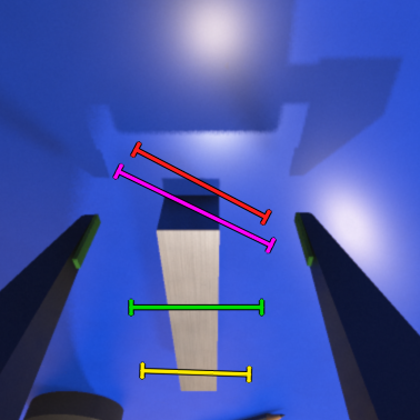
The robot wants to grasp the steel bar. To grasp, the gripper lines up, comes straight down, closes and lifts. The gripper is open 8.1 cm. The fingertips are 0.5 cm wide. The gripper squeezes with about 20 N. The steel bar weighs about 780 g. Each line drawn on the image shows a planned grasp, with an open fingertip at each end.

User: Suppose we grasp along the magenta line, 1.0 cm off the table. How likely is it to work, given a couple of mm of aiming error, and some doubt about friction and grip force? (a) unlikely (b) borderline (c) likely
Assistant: a
